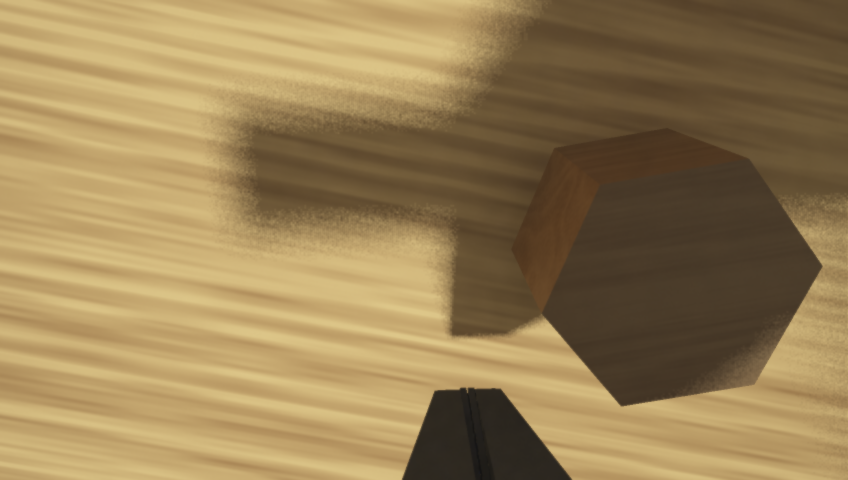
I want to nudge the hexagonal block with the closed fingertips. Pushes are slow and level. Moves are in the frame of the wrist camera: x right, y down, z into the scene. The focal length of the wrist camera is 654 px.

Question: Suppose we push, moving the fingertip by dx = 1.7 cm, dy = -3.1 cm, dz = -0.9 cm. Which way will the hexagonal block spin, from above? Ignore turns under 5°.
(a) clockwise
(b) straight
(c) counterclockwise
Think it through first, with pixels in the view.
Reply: The push goes from [466, 398] to [566, 235].
In the view, it goes mostly up.
The center of mass is at [645, 256]. Projected to the push's height, it's at [651, 262].
The push's line passes left of the center of mass.
Pushing up, left of the center of mass, turns it clockwise.
Answer: a
